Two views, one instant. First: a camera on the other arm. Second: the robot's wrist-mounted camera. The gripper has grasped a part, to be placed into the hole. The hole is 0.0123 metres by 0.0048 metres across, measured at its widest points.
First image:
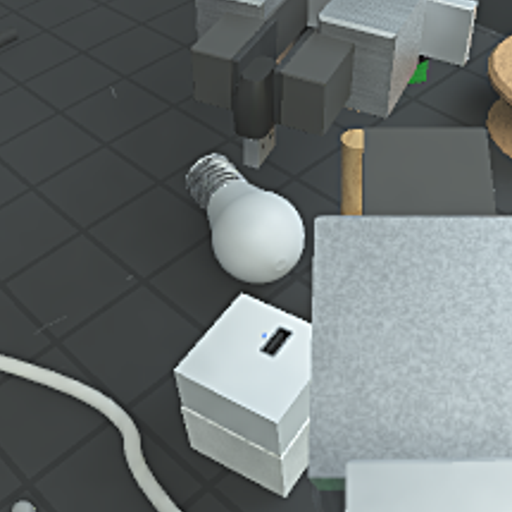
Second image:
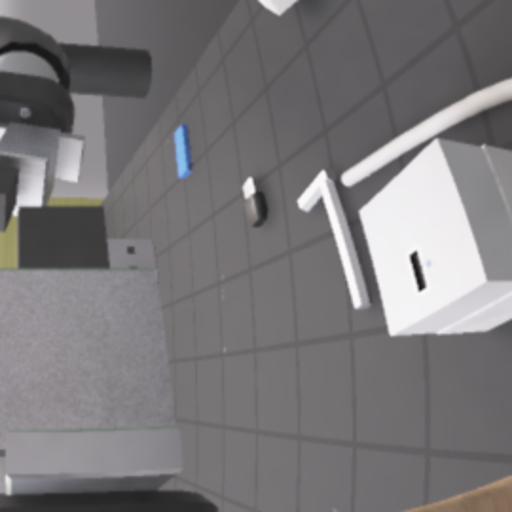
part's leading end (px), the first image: (260, 154)
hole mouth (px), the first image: (276, 341)
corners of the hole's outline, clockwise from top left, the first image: (280, 327), (291, 332), (273, 355), (261, 350)
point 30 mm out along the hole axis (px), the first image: (272, 283)
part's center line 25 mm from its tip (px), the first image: (259, 82)
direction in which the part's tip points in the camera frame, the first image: [-0.07, 0.70, 0.71]
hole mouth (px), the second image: (418, 271)
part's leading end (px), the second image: (154, 265)
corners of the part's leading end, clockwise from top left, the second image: (153, 238), (159, 282), (155, 292), (149, 249)
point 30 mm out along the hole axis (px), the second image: (339, 270)
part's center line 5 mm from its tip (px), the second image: (133, 265)
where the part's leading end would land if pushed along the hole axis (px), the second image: (419, 268)
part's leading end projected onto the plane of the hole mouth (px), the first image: (274, 341)

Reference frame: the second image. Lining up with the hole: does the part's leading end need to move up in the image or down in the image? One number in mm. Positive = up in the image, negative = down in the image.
-0.7

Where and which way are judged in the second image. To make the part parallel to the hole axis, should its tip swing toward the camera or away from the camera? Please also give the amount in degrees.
away, 4 deg

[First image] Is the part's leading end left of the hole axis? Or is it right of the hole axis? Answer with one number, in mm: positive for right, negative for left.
-0.9

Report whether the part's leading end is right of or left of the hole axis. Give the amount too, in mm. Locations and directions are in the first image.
left, 0.9 mm

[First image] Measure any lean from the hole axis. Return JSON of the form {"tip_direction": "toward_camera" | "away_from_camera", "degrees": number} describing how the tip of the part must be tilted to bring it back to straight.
{"tip_direction": "toward_camera", "degrees": 3}
